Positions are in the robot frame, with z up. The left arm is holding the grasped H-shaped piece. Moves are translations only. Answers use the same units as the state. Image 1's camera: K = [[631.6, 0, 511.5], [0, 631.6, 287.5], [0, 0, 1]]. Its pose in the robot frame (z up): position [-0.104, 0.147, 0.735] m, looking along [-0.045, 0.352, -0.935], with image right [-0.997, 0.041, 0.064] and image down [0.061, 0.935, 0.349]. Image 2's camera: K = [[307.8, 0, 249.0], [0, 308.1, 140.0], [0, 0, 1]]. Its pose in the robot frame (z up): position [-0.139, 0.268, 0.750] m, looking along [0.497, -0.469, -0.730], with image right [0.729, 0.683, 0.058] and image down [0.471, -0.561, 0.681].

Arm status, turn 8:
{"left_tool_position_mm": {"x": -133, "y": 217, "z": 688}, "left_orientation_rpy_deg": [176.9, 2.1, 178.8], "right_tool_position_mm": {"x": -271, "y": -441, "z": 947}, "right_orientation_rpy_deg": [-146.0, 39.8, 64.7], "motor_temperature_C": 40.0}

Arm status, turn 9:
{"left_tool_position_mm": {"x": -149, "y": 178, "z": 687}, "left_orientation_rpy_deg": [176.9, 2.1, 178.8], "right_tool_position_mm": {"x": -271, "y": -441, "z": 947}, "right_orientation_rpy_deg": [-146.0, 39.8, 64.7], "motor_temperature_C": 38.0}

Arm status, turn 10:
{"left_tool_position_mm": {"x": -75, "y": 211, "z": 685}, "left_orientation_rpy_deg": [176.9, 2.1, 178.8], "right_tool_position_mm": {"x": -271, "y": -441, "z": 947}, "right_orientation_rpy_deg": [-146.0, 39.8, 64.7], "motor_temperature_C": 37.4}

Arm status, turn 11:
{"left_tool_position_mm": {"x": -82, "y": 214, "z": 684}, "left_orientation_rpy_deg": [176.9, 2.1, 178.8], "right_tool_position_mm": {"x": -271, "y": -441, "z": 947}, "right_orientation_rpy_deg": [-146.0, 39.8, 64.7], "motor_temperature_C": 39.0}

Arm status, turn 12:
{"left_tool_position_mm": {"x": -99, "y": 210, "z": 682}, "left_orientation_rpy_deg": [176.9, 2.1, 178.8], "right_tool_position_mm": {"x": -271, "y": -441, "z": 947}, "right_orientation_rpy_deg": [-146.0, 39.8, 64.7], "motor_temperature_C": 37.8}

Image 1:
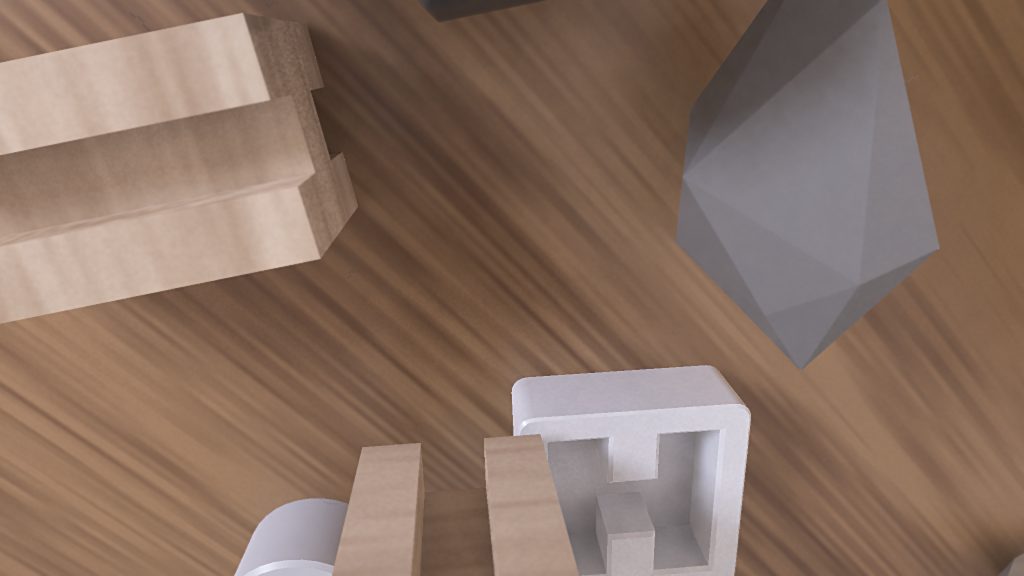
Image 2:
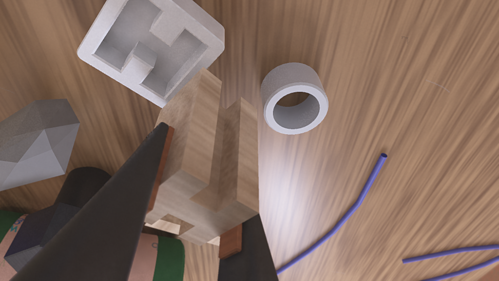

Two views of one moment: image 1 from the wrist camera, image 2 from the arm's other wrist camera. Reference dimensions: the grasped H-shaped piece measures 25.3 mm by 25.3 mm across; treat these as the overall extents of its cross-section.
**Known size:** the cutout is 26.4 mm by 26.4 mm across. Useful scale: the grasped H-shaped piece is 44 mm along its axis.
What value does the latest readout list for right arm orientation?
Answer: [-146.0, 39.8, 64.7]

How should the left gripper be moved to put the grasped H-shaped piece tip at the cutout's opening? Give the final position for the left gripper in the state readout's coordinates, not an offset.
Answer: {"x": -126, "y": 214, "z": 678}
